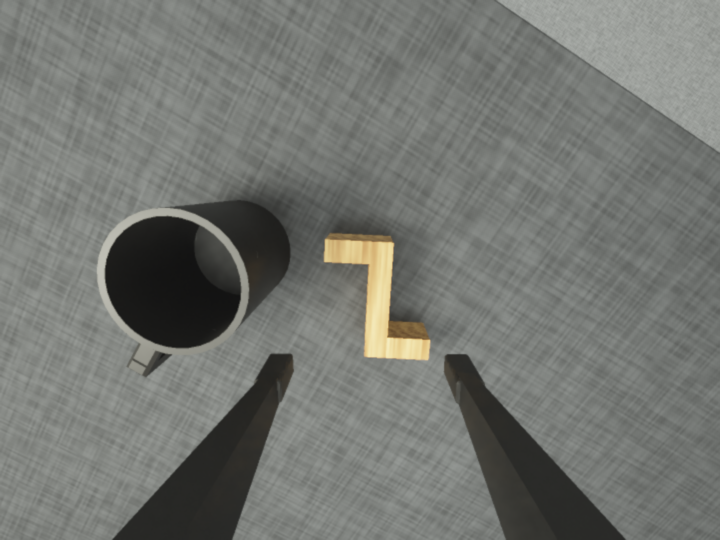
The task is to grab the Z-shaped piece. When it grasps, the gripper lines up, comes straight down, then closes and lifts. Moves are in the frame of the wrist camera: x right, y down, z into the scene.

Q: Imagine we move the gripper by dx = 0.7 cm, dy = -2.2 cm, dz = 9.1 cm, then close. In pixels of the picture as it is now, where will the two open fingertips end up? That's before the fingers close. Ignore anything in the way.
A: (329, 296) and (423, 296)

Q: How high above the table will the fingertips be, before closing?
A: 2.2 cm

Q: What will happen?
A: It's held firmly, and lifts cleanly.

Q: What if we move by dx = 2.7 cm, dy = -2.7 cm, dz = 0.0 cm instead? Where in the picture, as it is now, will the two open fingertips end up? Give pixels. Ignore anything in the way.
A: (356, 300) and (507, 301)

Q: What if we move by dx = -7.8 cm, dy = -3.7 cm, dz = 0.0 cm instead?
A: (111, 275) and (260, 275)

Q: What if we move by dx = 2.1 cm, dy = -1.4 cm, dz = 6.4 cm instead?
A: (348, 313) and (454, 313)

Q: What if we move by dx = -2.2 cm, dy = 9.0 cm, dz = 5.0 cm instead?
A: (270, 497) and (383, 499)

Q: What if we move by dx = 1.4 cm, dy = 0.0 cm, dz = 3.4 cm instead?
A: (333, 346) and (455, 346)

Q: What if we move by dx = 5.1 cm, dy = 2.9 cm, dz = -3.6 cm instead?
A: (430, 481) and (628, 483)

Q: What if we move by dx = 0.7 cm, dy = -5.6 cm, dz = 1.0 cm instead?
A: (312, 235) and (454, 235)

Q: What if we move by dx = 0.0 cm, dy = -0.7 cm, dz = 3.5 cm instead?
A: (305, 332) and (427, 332)
